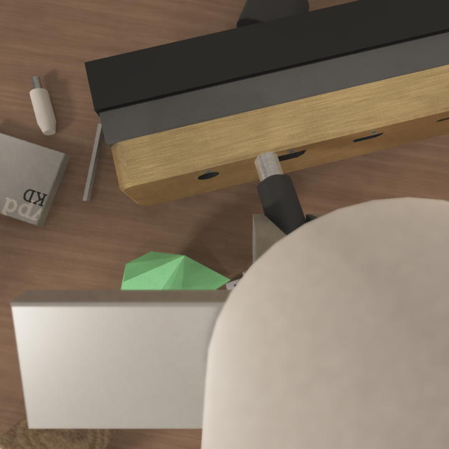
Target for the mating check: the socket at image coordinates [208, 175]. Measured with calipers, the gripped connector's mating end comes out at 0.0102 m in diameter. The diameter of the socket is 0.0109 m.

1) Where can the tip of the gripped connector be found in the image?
[264, 156]
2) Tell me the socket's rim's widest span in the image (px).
22 px
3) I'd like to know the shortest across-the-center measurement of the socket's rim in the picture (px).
6 px
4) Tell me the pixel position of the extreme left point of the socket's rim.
[197, 178]
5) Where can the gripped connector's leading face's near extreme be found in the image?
[264, 152]
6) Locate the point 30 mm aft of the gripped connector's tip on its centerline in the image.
[285, 217]
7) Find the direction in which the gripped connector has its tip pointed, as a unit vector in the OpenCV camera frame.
[-0.23, -0.90, 0.38]
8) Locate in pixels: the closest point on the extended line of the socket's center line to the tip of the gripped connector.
[209, 181]
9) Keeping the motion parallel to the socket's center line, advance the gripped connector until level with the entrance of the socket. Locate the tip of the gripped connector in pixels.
[263, 149]
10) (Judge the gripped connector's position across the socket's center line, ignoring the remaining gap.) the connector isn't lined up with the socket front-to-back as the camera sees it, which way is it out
forward, toward the camera
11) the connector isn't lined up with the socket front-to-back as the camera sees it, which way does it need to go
back, away from the camera
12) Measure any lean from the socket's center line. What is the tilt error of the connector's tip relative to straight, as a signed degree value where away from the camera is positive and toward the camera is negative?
+15°
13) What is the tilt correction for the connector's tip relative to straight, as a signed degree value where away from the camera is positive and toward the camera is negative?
-15°
